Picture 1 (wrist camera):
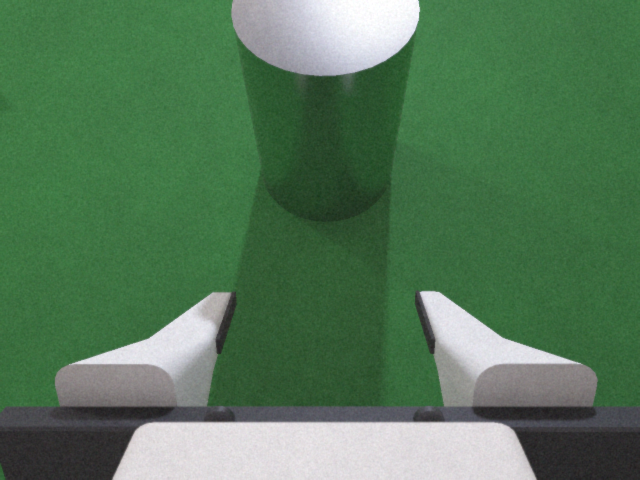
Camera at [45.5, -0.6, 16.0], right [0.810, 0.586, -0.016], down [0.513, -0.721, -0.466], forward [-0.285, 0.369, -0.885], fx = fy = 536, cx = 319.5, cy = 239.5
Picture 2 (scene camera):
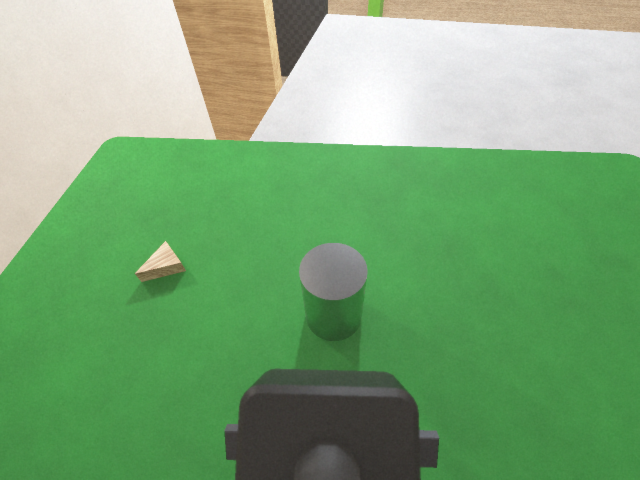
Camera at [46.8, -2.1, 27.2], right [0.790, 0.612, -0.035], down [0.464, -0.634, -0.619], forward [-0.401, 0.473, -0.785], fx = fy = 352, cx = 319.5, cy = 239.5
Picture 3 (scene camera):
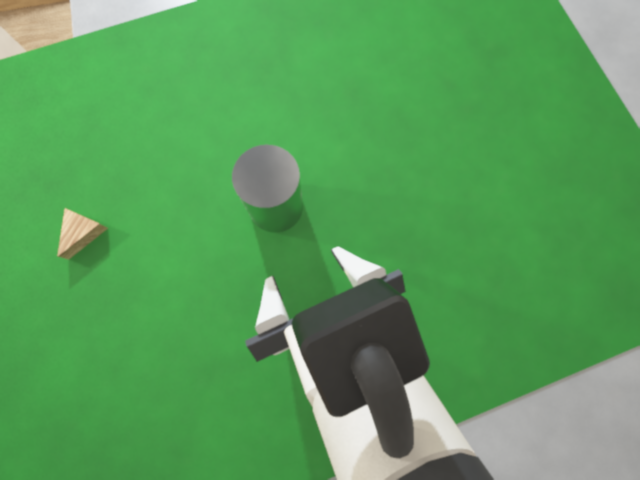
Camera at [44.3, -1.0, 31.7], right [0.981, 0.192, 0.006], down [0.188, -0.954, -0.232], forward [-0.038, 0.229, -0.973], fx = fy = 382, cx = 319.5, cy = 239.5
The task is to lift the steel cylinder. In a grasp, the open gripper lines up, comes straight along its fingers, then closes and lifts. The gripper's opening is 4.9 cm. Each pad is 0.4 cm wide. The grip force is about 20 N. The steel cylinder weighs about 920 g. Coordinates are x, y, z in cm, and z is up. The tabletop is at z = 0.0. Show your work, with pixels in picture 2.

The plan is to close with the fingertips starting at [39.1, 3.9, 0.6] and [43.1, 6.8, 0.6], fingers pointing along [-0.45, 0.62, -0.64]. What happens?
Open fingertips: [300, 359] and [365, 360]
Their height above the table: 0.6 cm
Way in: clear.
Between the pads: nothing. They close 2.5 cm to the side of it.
Answer: The fingers miss it, and close on air.
